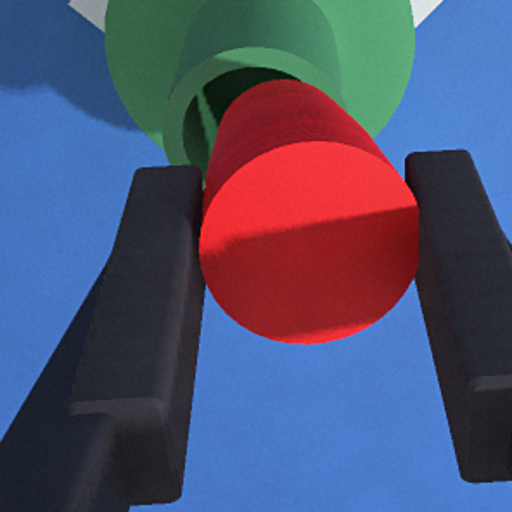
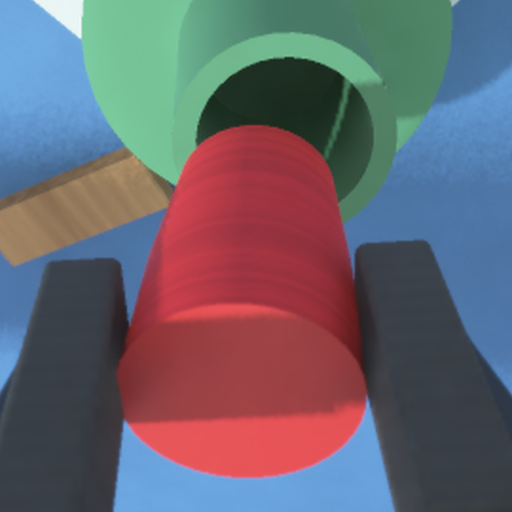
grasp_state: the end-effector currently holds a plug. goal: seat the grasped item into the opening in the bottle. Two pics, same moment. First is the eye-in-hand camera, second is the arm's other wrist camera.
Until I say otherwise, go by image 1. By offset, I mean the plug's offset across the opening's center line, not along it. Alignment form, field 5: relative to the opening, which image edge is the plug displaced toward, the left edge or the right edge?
Right edge
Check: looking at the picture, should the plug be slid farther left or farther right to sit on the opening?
Farther left
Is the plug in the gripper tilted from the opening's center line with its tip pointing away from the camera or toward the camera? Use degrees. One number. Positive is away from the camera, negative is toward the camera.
8
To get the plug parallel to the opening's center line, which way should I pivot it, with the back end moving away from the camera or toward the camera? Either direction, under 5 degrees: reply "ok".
Away
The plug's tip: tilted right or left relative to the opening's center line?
Left
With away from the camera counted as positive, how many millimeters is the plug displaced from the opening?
-3.2 mm
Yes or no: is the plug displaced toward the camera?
Yes
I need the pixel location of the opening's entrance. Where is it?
(257, 136)
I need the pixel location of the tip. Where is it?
(283, 143)
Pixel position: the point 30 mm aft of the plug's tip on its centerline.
(306, 224)
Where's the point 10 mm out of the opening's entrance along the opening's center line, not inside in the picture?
(255, 165)
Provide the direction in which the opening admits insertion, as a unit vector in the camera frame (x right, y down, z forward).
[-0.05, -0.49, 0.87]
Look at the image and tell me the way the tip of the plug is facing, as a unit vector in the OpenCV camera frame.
[-0.14, -0.37, 0.92]
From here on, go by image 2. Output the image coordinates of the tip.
(256, 192)
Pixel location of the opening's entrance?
(285, 143)
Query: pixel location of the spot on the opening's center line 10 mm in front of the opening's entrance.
(290, 176)
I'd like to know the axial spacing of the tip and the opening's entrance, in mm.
8.7 mm
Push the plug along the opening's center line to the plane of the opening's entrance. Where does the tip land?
(253, 163)
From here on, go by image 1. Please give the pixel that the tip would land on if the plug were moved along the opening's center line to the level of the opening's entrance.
(282, 119)
